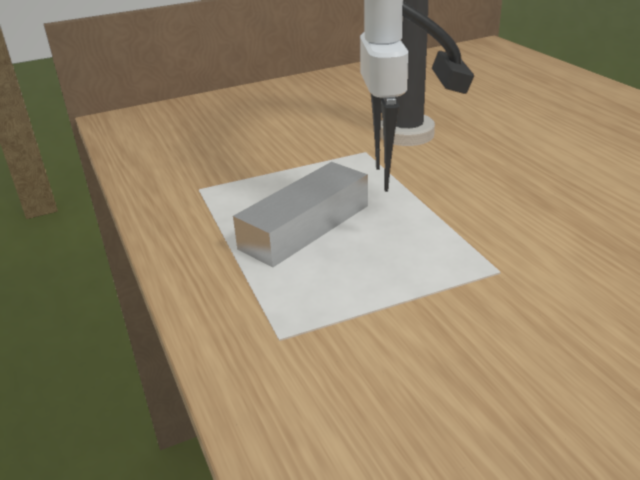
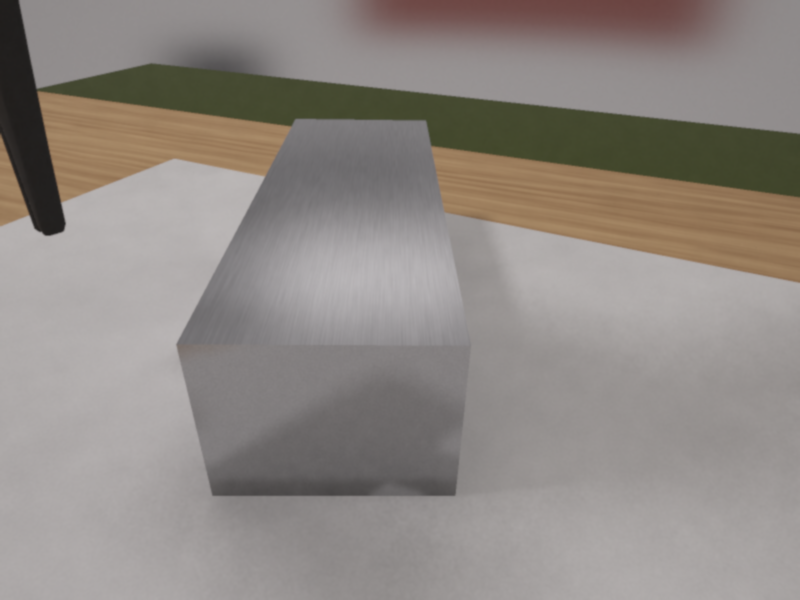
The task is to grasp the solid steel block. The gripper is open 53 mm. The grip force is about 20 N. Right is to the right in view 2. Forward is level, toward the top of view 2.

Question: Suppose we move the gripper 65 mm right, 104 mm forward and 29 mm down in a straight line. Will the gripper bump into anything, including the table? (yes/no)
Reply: yes
